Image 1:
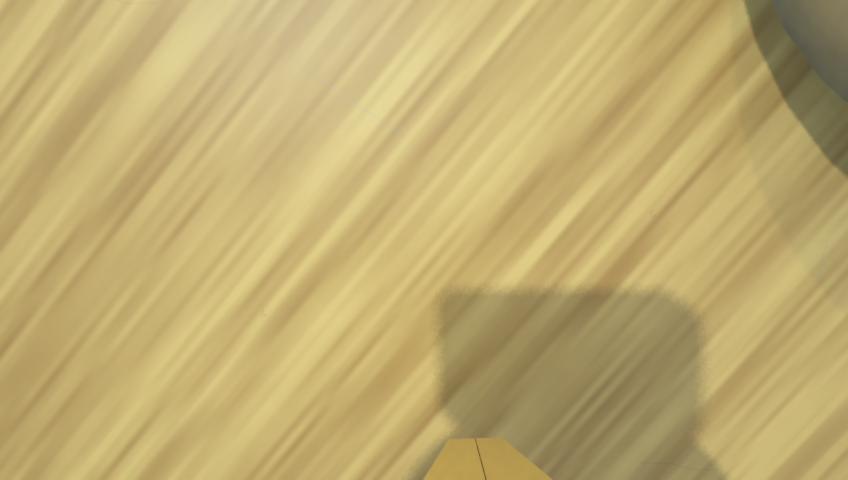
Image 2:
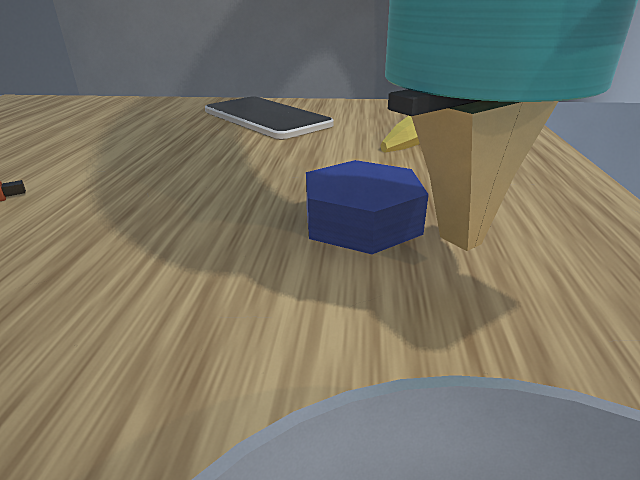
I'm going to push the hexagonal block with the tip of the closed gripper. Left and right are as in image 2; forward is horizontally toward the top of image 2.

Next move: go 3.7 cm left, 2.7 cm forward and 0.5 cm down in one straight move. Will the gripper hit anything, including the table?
Yes
